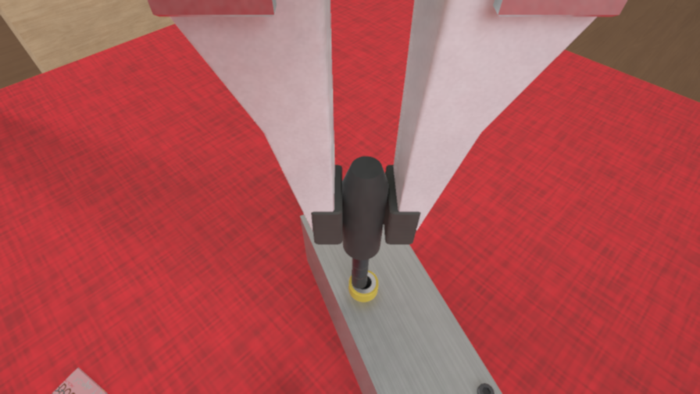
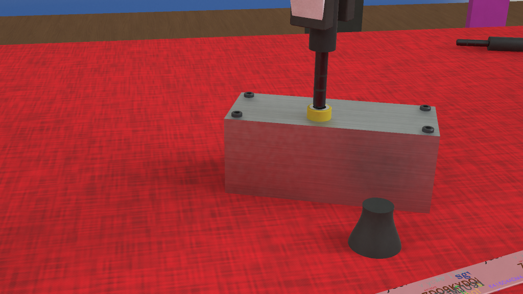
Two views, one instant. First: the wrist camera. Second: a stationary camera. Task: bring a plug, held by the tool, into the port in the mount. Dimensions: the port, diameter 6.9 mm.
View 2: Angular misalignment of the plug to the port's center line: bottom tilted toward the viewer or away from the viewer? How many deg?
0.0°
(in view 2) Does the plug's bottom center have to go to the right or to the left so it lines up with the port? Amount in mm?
right, 0.2 mm
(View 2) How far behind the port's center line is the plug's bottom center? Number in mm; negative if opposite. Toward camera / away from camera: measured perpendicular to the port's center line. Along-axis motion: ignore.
-2.1
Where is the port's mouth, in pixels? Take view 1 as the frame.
[363, 282]
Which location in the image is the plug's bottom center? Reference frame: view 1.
[359, 282]
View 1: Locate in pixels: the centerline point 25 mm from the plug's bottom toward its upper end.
[361, 251]
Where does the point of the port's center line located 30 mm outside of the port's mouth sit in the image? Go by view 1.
[366, 243]
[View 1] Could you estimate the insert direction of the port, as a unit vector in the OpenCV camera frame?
[0.00, 0.62, 0.79]
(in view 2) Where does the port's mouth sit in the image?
[319, 106]
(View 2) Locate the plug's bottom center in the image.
[319, 106]
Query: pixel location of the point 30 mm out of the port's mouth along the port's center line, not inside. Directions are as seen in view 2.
[322, 49]
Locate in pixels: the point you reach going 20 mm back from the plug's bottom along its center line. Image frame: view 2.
[321, 68]
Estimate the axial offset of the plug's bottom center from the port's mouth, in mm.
1.2 mm
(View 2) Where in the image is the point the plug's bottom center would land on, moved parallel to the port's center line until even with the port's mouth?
[318, 108]
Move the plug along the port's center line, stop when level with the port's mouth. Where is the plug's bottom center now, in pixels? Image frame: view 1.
[358, 284]
